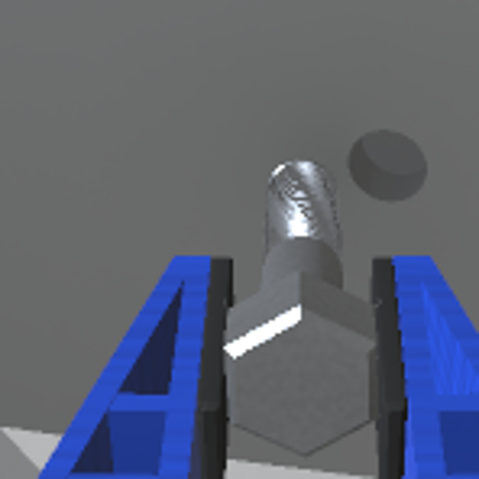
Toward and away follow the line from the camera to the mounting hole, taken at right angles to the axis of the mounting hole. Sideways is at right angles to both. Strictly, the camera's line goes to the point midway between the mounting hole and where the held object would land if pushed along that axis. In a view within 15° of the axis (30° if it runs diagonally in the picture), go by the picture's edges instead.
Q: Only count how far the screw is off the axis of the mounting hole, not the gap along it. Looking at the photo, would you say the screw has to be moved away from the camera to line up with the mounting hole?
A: No
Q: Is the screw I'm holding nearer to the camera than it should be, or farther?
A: It's farther than it should be.
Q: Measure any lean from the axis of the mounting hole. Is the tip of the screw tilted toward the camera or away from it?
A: away
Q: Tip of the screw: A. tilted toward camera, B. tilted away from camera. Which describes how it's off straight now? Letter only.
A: B
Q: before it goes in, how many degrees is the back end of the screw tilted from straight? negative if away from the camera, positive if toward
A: +13°
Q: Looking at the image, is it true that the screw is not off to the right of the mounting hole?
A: Yes
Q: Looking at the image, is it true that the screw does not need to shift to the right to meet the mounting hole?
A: No
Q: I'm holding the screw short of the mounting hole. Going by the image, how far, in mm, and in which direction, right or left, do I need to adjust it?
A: 7.2 mm, right
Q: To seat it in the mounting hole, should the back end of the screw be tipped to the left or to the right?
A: left
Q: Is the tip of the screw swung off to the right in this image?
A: No.
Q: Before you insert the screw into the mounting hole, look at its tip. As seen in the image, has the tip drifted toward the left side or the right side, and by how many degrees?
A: The left side, 11 degrees
